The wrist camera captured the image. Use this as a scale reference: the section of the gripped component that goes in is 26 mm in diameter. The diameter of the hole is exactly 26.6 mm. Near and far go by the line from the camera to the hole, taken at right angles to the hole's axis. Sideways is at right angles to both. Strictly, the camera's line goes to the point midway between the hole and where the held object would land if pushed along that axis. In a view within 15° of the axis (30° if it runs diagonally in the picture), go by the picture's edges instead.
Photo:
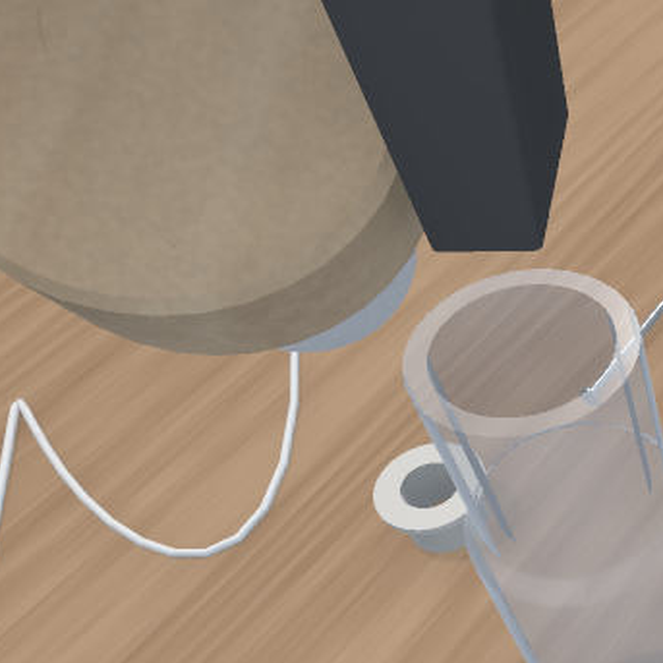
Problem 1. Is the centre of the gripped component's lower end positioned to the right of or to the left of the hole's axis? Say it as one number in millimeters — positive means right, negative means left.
-19

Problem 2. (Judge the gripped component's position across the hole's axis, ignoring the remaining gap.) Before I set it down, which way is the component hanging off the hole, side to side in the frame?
Left
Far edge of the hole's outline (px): (494, 291)
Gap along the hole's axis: 30 mm
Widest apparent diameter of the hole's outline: 192 px
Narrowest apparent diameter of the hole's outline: 129 px
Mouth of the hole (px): (522, 347)

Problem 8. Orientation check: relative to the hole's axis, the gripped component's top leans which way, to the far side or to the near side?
Near side
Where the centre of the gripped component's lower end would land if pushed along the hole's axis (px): (403, 431)
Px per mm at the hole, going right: 7.2
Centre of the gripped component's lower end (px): (303, 247)

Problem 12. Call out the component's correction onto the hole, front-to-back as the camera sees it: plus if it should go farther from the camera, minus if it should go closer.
+8 mm

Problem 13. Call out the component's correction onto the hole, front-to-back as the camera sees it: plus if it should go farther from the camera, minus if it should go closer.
+8 mm

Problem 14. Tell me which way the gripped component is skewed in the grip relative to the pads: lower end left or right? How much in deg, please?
11° left
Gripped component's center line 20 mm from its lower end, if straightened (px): (206, 66)
